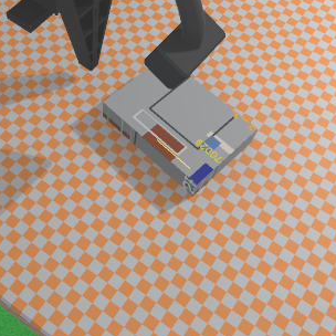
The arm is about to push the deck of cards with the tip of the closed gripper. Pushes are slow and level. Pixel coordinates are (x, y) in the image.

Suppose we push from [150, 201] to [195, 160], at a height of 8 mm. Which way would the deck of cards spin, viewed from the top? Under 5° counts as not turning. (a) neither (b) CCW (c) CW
b
